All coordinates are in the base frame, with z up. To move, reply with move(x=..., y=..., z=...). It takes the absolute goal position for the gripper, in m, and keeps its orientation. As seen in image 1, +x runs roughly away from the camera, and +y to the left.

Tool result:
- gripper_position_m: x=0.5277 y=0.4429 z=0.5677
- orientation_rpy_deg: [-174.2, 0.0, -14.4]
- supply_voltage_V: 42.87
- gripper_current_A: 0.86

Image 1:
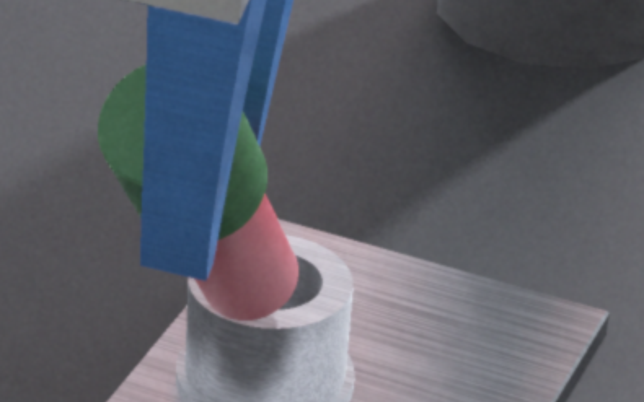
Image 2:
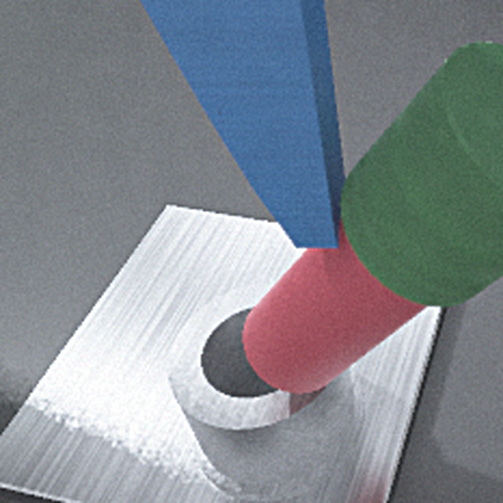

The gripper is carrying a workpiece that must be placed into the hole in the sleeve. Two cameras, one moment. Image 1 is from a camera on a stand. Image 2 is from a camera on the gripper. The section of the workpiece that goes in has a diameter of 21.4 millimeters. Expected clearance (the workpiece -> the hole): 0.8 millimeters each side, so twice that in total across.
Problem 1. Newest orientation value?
[-174.2, 0.0, -14.4]
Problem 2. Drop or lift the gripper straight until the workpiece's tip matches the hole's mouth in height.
move(x=0.5277, y=0.4429, z=0.5604)
